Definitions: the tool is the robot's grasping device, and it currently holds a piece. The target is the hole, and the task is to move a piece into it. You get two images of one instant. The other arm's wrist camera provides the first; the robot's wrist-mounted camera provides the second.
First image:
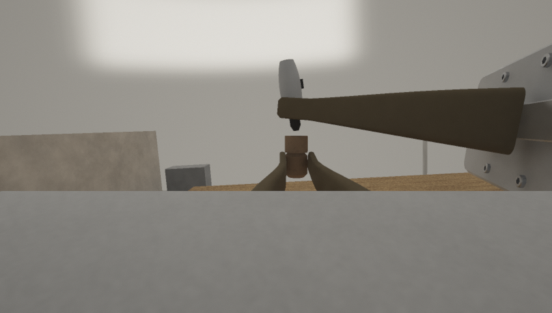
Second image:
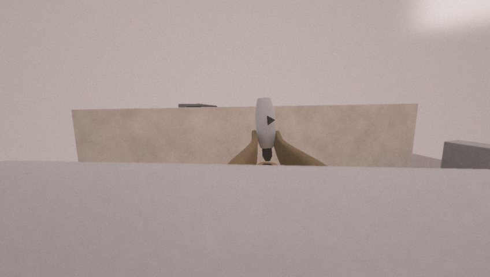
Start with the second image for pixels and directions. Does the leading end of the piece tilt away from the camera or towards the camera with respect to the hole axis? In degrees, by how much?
Towards, 7 deg
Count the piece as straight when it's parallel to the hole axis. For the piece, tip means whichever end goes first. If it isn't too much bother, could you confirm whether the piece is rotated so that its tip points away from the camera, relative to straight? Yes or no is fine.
No
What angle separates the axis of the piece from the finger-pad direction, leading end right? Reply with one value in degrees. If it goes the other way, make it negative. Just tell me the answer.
5
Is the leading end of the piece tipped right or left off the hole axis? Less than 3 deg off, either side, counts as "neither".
Right
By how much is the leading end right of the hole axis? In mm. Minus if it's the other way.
0
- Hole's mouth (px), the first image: (296, 135)
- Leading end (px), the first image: (296, 130)
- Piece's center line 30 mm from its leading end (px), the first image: (288, 77)
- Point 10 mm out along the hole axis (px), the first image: (296, 118)
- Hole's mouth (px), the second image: (267, 165)
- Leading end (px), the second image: (267, 160)
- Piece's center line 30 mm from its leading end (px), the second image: (264, 112)
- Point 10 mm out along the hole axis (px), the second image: (268, 150)
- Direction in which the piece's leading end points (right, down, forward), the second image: [0.07, 0.99, 0.09]
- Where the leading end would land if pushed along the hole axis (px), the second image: (267, 165)
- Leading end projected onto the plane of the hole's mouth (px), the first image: (296, 135)
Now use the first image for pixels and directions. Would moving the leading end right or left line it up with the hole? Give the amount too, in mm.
0 mm
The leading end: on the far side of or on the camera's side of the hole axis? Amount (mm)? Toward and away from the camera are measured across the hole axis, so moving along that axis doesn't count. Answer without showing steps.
0 mm
